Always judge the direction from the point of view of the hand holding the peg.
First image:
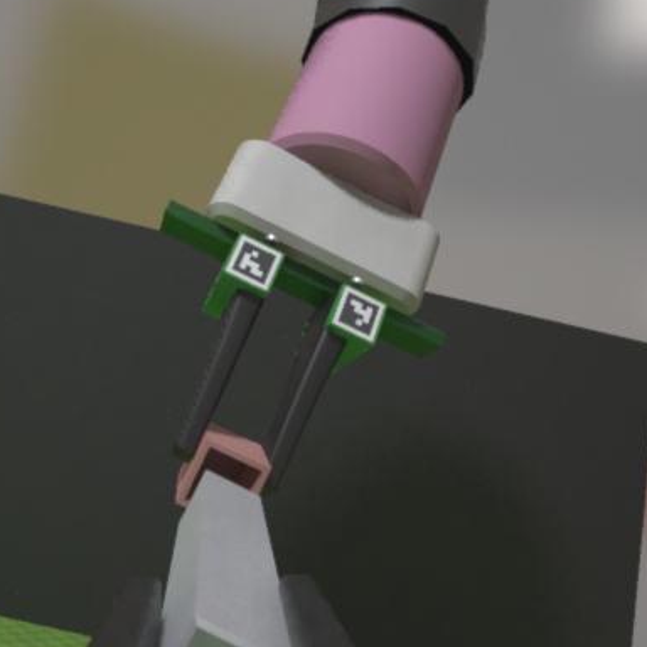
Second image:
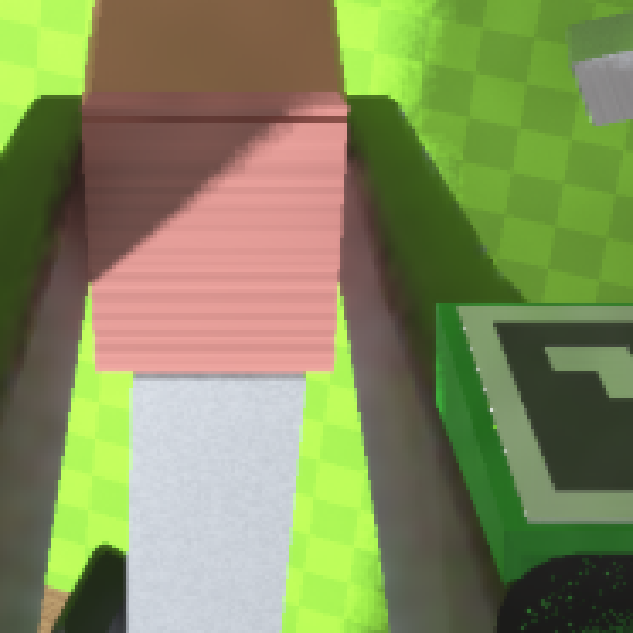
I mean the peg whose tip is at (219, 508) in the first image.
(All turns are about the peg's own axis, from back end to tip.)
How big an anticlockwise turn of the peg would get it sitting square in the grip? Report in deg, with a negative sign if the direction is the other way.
27
